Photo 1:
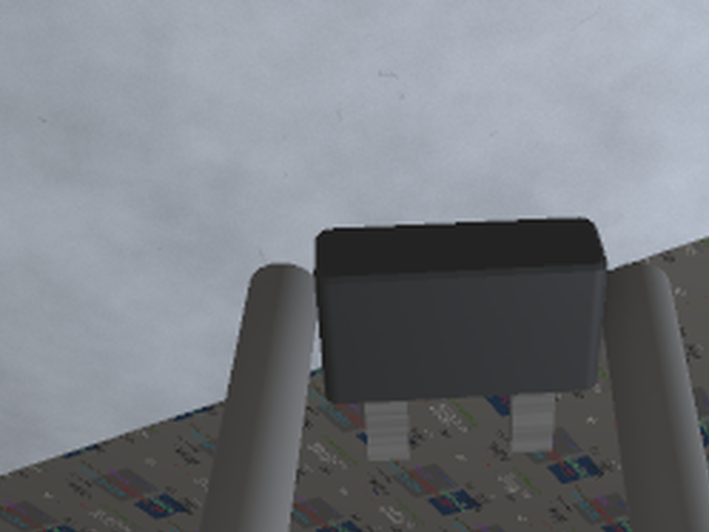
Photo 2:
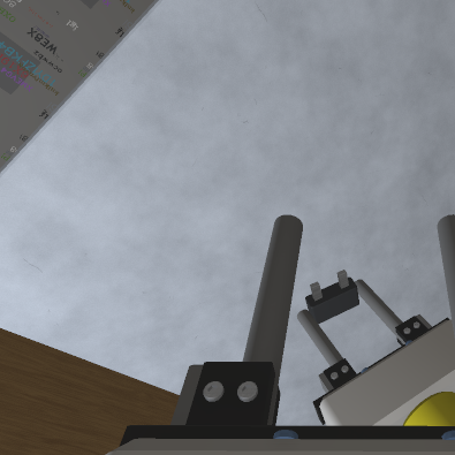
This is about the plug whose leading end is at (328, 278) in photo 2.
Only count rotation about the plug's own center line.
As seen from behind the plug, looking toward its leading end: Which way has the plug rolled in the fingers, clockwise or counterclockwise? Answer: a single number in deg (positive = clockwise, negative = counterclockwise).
-5
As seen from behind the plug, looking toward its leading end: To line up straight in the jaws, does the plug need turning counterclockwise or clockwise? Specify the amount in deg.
Clockwise, 5 degrees
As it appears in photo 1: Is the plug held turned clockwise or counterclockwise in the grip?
Counterclockwise
